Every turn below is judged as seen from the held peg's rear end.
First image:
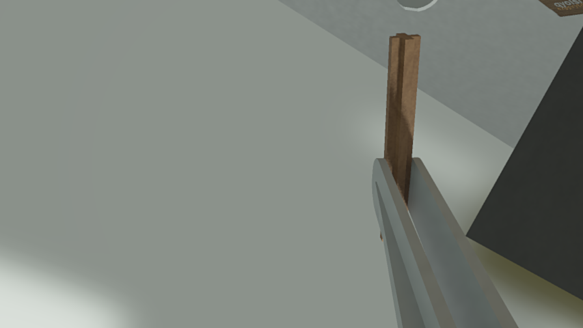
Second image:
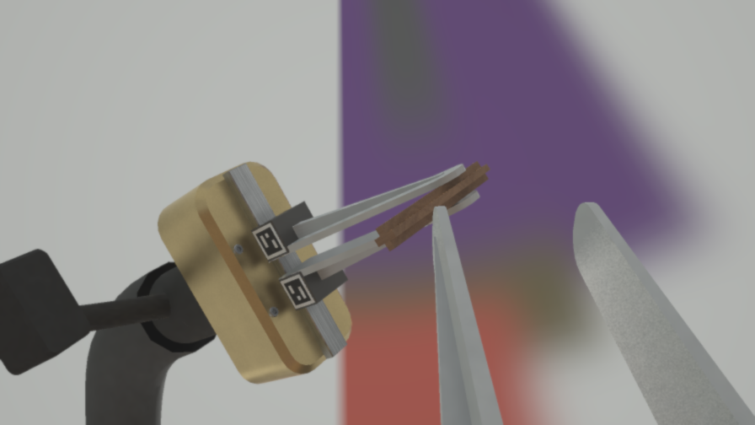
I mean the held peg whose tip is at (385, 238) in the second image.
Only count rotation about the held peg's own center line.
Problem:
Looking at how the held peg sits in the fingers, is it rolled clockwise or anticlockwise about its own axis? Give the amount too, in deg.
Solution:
clockwise, 6 deg

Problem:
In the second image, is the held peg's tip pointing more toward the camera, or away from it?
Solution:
toward
